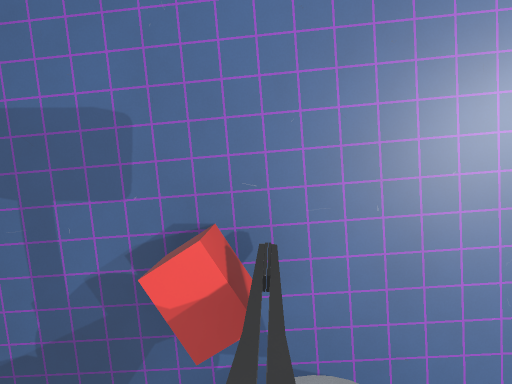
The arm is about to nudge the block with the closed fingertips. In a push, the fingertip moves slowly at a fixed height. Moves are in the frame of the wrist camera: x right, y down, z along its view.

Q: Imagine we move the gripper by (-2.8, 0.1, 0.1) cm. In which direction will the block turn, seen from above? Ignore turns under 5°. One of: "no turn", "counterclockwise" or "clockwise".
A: counterclockwise

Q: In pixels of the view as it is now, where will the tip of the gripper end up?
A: (203, 251)

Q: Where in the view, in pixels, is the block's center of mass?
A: (206, 287)
